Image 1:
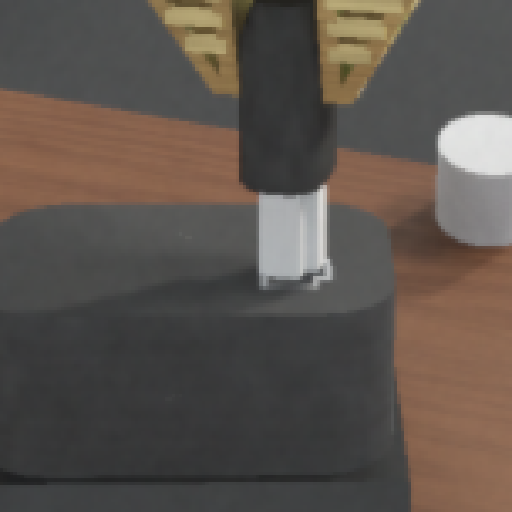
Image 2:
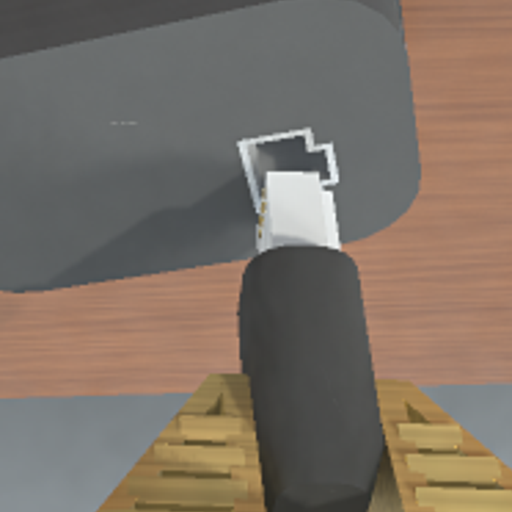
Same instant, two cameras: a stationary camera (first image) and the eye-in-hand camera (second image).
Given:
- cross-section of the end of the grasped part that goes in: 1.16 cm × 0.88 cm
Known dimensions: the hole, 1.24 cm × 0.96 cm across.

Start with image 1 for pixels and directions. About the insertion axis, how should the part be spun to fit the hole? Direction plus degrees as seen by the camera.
CCW 16°

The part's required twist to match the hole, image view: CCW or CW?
CCW

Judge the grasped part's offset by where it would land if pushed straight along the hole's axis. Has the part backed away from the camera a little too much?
No

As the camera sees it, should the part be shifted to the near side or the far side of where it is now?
the far side

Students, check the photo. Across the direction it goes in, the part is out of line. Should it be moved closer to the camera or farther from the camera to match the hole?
Farther

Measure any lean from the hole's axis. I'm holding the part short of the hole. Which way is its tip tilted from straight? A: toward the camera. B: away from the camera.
A
